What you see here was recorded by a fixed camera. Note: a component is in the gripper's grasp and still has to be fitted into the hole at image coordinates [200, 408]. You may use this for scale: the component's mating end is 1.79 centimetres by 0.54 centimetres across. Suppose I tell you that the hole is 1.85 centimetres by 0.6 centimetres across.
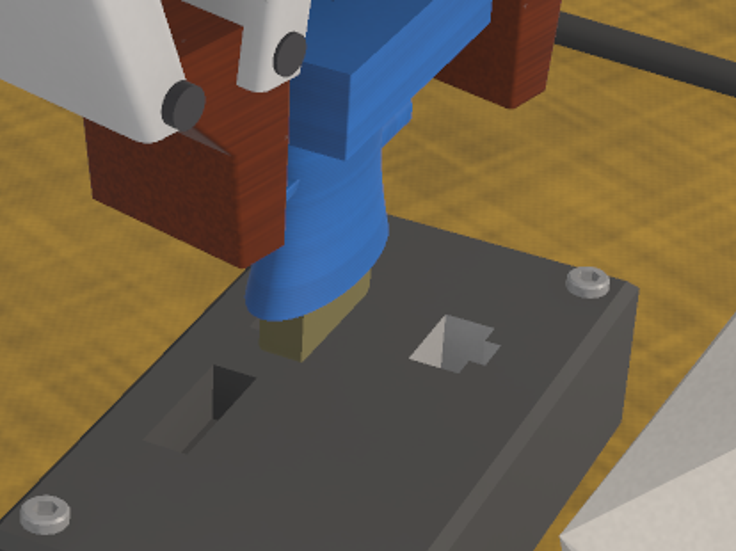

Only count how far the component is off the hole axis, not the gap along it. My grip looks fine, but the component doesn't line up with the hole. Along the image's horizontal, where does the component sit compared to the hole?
To the right of it.

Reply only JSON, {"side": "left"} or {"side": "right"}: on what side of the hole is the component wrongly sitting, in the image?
{"side": "right"}

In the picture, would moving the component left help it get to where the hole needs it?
Yes

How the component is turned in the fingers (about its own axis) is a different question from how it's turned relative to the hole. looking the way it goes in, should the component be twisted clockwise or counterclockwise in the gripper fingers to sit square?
clockwise

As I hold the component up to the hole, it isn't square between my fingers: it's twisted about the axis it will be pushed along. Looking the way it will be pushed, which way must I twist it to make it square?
Clockwise

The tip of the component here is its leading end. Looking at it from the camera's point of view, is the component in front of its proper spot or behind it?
front

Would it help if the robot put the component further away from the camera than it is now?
Yes

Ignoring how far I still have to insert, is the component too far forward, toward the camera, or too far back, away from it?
It's too far forward.
